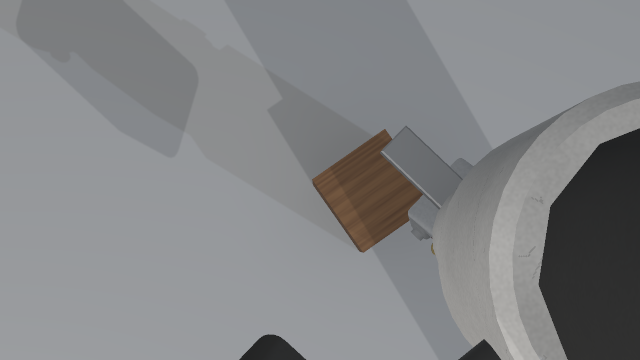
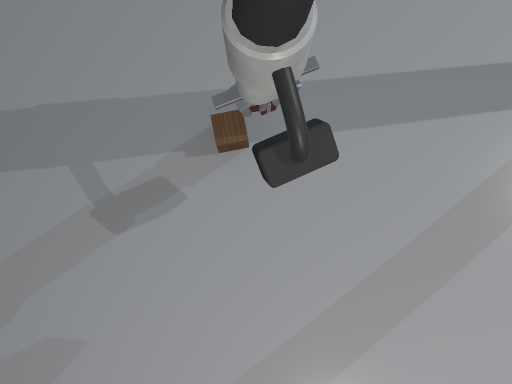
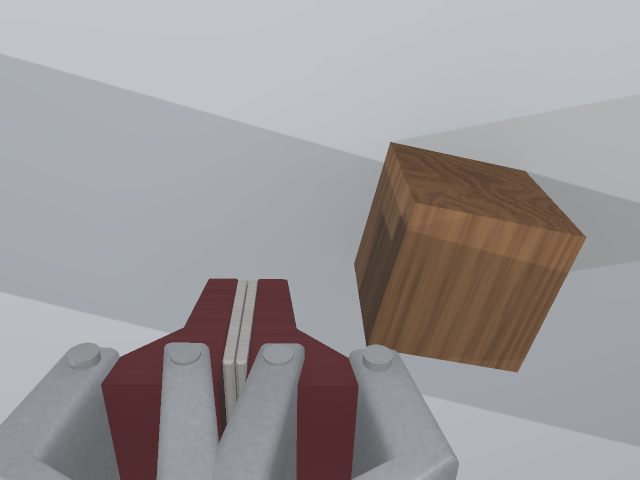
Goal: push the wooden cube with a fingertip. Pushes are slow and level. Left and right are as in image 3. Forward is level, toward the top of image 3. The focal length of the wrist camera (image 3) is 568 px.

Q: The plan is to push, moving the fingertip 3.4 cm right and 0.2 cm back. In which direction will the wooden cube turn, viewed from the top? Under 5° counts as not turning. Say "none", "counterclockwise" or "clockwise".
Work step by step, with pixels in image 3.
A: The push goes from [249, 322] to [415, 329].
In image 3, it goes mostly right.
The center of mass is at [451, 252]. Projected to the push's height, it's at [464, 280].
The push's line passes below the center of mass.
Pushing right, below the center of mass, turns it counterclockwise.
Answer: counterclockwise
